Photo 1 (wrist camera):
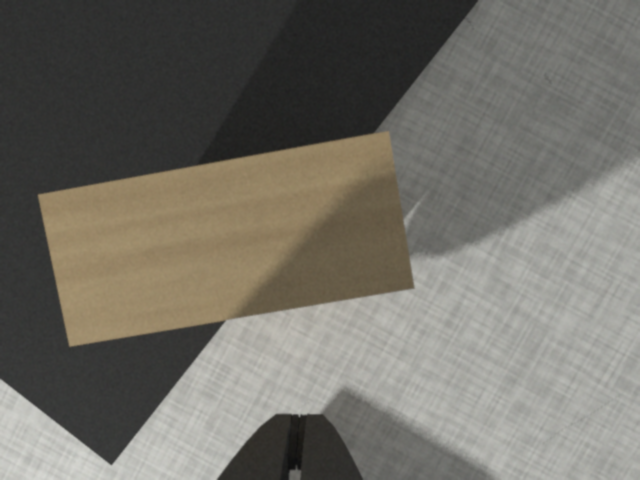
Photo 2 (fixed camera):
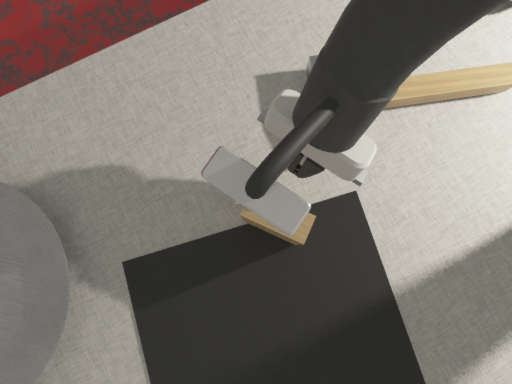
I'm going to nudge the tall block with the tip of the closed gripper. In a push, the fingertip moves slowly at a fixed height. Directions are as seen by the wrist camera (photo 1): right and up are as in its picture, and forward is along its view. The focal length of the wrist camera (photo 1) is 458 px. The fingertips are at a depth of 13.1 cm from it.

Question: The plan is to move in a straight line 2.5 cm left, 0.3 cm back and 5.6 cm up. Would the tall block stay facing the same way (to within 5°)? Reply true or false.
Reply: false
